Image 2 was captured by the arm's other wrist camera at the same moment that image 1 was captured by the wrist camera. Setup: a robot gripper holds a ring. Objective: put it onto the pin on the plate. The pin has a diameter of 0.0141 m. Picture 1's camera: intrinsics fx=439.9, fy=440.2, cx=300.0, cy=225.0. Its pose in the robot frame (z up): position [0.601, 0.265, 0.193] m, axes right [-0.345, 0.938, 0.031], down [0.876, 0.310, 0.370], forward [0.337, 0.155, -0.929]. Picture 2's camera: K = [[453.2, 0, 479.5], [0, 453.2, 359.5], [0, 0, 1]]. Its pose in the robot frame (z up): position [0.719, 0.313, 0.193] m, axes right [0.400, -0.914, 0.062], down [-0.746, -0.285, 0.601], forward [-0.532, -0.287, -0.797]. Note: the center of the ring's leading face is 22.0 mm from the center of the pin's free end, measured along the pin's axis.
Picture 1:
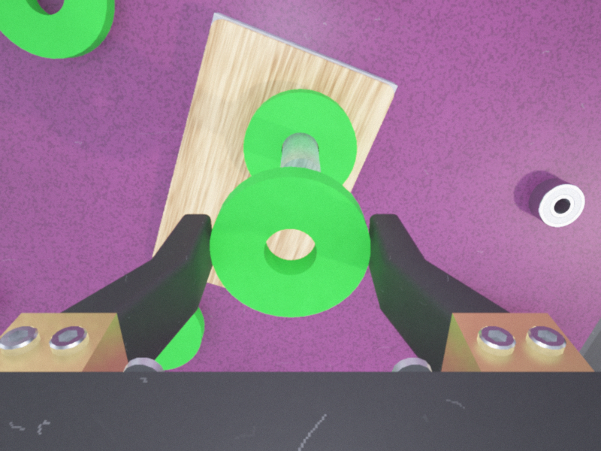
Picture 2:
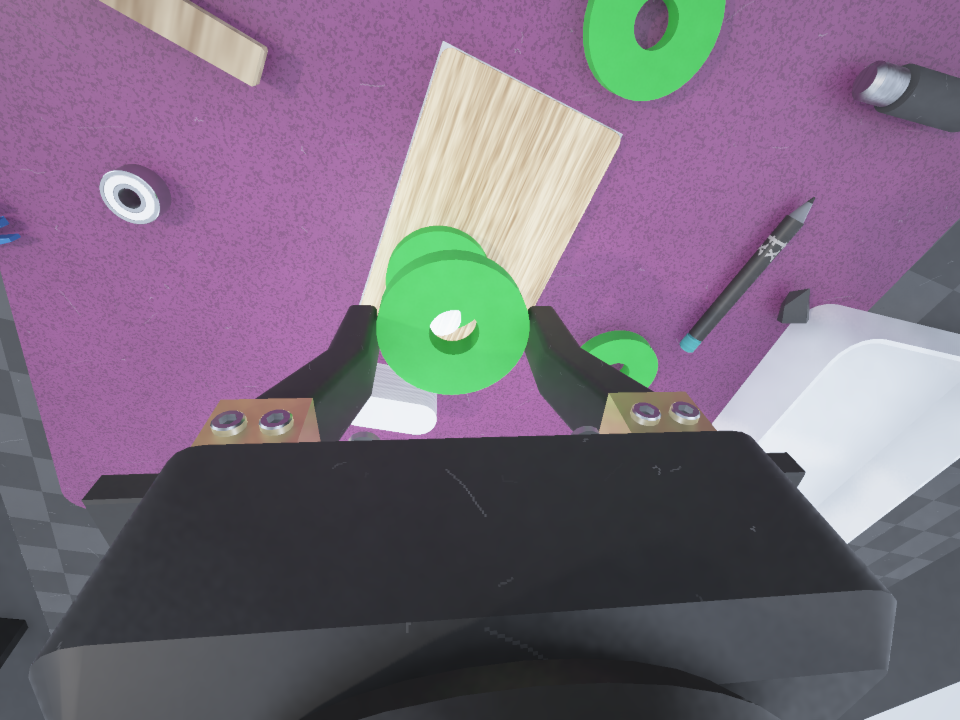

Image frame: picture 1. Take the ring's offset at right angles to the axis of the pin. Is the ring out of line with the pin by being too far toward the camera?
No

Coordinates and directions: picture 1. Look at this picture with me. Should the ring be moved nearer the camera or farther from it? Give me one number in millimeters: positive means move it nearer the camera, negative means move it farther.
+11 mm

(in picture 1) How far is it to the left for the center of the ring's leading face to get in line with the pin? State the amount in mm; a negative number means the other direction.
-2

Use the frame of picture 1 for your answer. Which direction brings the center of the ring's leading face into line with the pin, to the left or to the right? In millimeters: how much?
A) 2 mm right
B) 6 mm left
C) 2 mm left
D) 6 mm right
A
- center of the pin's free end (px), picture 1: (300, 178)
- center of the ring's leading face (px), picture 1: (290, 238)
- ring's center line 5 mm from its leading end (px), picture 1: (290, 246)
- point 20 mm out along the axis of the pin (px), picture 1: (300, 202)
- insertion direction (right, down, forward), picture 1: [0.00, -0.45, 0.90]
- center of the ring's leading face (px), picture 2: (452, 319)
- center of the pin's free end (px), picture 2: (441, 318)
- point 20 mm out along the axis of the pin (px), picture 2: (443, 346)
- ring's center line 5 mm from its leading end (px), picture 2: (453, 327)
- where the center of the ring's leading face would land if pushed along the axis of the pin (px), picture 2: (449, 291)
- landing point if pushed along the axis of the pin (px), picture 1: (292, 208)
